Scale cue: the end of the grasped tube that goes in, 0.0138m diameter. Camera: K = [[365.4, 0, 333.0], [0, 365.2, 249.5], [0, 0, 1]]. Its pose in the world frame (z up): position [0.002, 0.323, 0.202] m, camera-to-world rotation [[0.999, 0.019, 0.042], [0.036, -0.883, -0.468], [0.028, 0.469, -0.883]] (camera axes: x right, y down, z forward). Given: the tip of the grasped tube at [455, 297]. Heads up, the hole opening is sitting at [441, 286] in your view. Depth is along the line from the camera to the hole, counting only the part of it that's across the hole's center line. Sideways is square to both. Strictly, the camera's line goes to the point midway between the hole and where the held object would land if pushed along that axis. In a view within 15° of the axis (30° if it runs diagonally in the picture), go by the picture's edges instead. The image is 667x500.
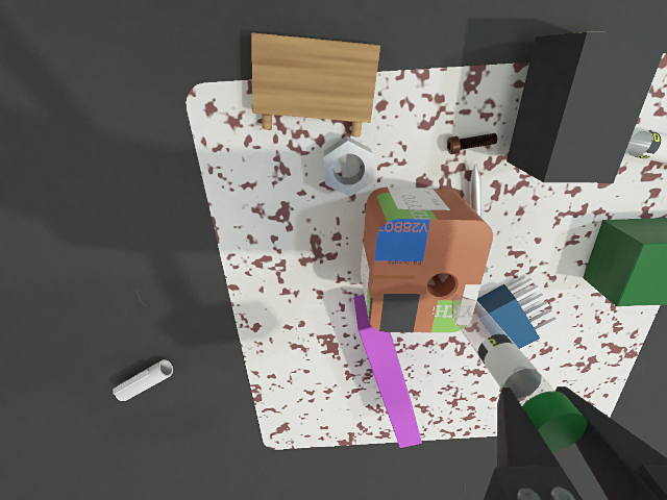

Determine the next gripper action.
Tilt the grasped tube's back end 6° left, pivoting on its leading end. Shift the grasped tube 3.2 mm left. Then guide it straight in.

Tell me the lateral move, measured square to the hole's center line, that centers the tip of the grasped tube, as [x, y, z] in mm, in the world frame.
[-2.6, -1.8, 0.0]

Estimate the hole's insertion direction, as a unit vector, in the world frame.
[0.00, 0.00, -1.00]

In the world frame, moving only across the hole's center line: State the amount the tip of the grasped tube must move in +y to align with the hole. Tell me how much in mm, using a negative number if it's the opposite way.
-1.8

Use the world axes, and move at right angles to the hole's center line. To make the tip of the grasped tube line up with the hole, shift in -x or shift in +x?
-x

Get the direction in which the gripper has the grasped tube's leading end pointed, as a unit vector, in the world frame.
[-0.09, -0.05, -0.99]
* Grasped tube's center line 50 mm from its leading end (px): [513, 372]
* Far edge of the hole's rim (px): [447, 296]
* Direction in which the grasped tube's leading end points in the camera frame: [-0.12, -0.42, 0.90]
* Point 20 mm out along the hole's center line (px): [454, 310]
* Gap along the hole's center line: 12.1 mm
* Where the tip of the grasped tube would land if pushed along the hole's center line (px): [447, 283]
